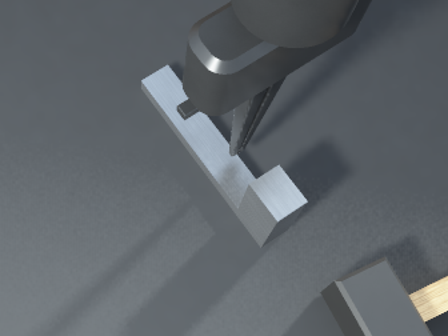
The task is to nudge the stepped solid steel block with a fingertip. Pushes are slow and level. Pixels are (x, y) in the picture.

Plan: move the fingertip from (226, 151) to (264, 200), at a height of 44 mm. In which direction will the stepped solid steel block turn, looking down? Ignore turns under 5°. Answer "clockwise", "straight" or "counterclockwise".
straight
